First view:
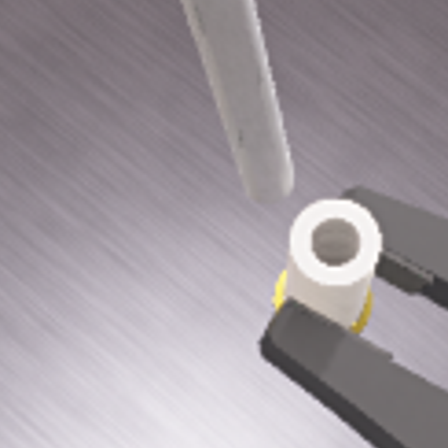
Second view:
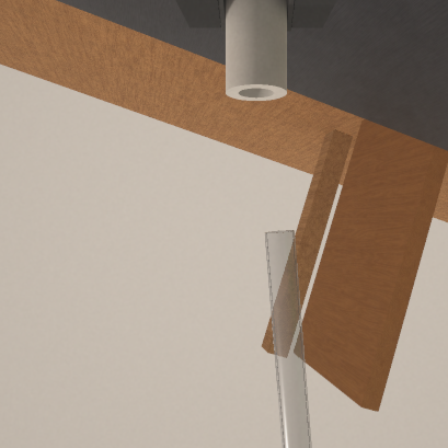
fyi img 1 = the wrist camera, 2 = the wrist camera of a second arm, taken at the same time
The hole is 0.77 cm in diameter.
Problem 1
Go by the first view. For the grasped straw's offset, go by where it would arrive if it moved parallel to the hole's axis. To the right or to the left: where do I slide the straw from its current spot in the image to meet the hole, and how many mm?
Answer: To the right, 10 mm

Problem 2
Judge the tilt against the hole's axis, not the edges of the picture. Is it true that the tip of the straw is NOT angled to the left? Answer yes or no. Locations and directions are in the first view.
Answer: yes

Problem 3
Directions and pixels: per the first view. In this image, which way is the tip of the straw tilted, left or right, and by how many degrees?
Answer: Right, 6 degrees

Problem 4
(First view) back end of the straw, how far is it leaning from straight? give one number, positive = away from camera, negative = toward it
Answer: -3°

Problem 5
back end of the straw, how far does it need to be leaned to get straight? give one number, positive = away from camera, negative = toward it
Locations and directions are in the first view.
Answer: +3°

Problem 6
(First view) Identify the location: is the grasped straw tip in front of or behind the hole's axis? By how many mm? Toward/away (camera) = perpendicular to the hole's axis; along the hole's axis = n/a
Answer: 2 mm in front

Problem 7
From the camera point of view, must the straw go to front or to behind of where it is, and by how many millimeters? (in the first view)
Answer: To behind, 2 mm
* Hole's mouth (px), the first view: [335, 242]
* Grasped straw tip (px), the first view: [268, 179]
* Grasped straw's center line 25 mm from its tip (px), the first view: [251, 118]
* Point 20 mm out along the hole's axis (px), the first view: [344, 199]
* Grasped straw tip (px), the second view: [279, 231]
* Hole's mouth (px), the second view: [256, 93]
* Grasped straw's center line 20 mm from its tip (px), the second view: [286, 318]
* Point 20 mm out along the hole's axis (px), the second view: [256, 186]
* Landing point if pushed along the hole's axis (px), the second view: [279, 103]
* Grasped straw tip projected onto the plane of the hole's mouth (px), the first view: [263, 244]

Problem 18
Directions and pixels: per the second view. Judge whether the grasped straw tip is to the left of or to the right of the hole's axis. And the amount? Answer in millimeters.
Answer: 5 mm right

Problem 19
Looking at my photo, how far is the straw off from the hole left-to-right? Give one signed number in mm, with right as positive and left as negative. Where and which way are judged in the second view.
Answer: +5 mm

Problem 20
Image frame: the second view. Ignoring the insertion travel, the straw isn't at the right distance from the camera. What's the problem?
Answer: It's too far from the camera.
